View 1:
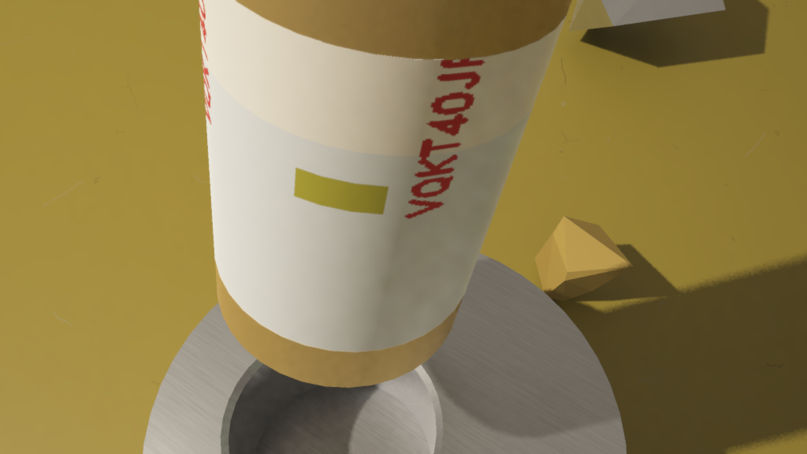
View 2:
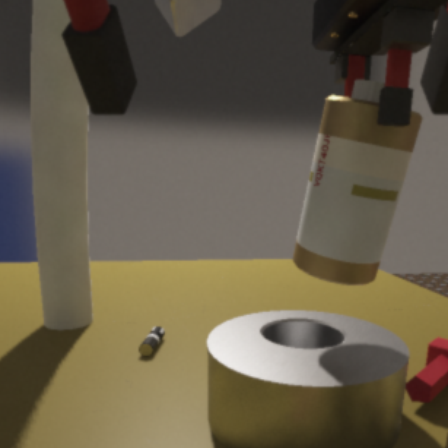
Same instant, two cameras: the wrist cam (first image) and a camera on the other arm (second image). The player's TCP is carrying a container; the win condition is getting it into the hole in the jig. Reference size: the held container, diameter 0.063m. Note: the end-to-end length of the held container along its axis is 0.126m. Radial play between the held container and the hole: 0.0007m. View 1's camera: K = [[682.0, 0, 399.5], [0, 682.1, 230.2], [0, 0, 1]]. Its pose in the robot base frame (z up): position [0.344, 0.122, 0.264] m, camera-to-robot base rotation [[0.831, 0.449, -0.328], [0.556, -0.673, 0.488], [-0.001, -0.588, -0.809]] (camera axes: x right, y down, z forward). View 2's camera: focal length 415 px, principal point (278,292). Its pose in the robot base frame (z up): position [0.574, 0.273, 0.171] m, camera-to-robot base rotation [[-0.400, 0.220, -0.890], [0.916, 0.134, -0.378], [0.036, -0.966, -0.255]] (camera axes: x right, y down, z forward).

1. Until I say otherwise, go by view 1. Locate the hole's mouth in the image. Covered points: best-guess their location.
(332,424)

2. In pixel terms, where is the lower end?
(340,285)

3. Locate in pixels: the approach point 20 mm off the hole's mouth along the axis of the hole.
(326,399)

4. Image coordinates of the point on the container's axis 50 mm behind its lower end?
(361,139)

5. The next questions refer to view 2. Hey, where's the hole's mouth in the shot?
(303,332)

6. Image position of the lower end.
(333,269)

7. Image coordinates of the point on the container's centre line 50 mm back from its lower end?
(349,203)

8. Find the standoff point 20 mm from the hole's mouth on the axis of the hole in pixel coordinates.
(304,307)

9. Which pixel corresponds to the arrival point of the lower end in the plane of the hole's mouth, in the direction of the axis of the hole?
(328,333)

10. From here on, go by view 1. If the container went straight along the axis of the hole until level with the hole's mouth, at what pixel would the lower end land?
(351,367)

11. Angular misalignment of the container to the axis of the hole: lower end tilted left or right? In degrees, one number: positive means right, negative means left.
-10.3

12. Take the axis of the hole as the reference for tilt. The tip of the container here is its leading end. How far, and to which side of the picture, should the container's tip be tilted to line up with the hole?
10.3° to the right

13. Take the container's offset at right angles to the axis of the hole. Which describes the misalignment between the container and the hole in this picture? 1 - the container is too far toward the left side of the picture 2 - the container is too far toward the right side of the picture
2

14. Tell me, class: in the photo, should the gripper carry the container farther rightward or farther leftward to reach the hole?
It should carry it farther leftward.

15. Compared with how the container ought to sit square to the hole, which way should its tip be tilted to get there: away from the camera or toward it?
Away from the camera

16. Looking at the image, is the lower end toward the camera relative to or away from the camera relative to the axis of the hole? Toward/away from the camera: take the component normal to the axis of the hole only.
away
